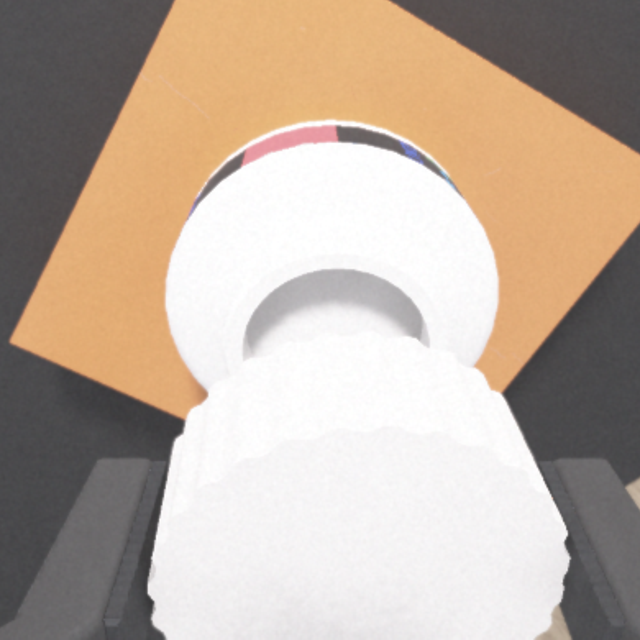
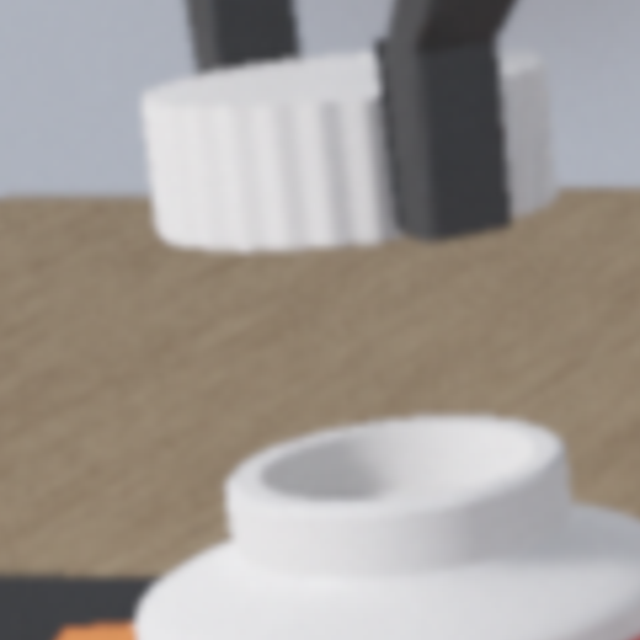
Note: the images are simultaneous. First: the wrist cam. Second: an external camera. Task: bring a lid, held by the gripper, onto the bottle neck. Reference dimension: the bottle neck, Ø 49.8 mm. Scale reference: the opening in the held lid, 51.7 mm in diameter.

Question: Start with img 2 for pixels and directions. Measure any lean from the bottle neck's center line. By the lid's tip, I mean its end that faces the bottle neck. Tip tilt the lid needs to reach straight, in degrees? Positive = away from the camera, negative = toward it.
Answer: +2.7°
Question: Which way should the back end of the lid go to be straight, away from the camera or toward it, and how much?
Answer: Toward the camera, 2.7 degrees.
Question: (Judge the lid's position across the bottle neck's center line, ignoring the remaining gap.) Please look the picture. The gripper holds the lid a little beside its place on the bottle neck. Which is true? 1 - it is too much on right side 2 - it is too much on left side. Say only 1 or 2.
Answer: 2
